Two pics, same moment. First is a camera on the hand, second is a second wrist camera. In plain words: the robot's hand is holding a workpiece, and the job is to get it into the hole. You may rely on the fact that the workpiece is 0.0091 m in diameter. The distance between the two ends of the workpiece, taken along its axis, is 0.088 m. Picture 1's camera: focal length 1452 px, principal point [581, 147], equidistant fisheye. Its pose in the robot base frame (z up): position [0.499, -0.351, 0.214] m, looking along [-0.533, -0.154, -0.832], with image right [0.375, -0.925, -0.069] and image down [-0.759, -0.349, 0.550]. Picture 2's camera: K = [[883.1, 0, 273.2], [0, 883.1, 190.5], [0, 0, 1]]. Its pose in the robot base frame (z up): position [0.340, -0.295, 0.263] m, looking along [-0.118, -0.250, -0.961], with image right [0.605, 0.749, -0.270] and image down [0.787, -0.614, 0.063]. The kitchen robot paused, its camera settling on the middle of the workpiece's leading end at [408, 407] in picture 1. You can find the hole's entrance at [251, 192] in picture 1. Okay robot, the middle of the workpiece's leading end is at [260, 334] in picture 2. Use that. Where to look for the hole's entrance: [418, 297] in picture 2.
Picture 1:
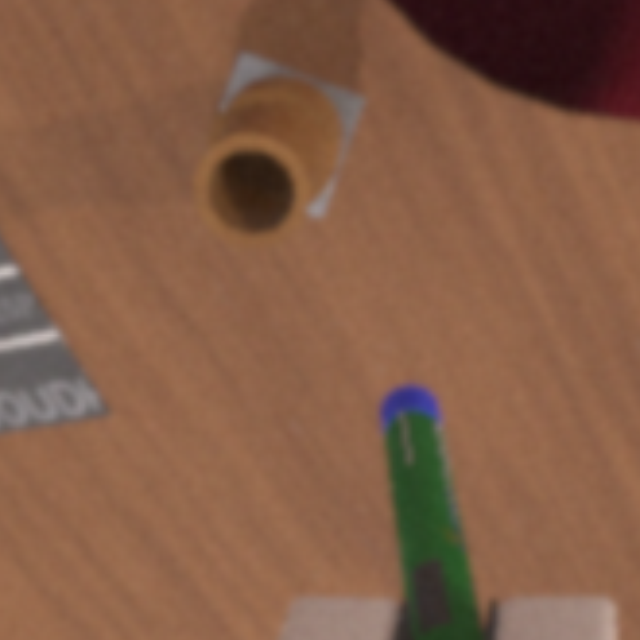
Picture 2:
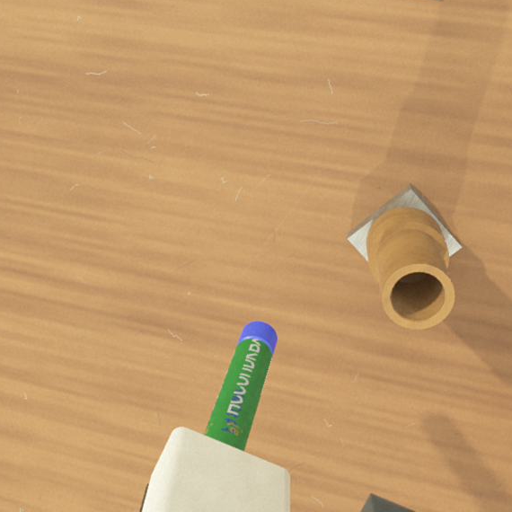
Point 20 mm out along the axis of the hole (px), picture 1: [229, 231]
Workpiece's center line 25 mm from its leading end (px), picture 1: [422, 493]
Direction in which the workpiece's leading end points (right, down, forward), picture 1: [-0.18, -0.33, 0.93]
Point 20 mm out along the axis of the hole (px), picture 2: [427, 335]
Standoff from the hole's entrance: 0.90 cm
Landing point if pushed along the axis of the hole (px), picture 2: [262, 317]
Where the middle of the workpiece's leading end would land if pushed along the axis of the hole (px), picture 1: [411, 383]
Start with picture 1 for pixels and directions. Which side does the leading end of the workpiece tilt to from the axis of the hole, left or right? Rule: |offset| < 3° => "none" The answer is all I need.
Left
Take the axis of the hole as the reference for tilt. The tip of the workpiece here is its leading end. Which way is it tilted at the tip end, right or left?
left
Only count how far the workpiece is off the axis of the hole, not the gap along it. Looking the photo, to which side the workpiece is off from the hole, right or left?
Right
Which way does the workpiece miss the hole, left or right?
right
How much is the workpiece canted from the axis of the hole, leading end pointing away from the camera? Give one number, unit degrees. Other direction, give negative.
-2
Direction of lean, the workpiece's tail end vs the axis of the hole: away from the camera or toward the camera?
Away
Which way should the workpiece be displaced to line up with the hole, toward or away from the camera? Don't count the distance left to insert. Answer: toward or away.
toward
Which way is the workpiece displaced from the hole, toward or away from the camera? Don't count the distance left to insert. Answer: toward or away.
away
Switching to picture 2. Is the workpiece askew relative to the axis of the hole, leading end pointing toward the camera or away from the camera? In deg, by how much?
Toward, 3°
